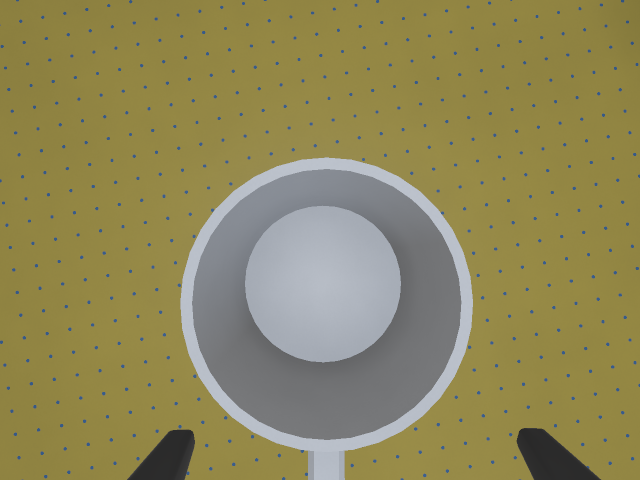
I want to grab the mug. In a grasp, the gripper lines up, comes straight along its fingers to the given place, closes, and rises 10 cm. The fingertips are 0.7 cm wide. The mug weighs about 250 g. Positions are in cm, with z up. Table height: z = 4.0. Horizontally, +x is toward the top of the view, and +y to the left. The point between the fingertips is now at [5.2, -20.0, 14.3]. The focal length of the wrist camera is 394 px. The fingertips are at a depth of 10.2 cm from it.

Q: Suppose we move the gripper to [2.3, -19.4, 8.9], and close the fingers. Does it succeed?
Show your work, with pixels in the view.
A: Open fingertips: [221, 449] and [434, 448]
Their height above the table: 4.9 cm
Way in: clear.
The fingers overlap it by 2.8 cm from their tips.
Width at the pads: 1.1 cm
Once gripped, the pads press on it head-on.
Weight: about 250 g
Center of mass: [324, 302]
The pads can hold that.
Answer: Yes

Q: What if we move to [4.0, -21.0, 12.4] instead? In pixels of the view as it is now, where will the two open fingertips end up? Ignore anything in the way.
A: [247, 446] and [520, 445]
